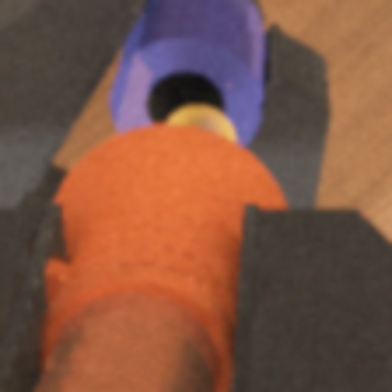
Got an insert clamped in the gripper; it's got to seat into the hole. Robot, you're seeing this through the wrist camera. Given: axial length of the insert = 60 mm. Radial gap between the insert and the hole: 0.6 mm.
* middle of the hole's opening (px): (185, 106)
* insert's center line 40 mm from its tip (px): (144, 336)
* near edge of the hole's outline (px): (191, 71)
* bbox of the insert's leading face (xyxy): [162, 104, 236, 173]
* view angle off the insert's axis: 22°
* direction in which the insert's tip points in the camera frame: [0.04, -0.31, 0.95]
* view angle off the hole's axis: 28°
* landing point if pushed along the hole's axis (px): (203, 107)
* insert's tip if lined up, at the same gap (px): (180, 138)

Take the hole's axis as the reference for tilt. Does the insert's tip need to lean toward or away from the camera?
It needs to lean toward the camera.

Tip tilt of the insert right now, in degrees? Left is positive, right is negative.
-3°

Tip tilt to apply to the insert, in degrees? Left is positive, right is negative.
+3°

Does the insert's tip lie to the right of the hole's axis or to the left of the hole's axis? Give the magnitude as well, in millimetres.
right, 2.0 mm

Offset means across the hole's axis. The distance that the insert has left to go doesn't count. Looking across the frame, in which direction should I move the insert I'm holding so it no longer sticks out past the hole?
To the left.
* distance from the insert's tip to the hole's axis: 2.0 mm
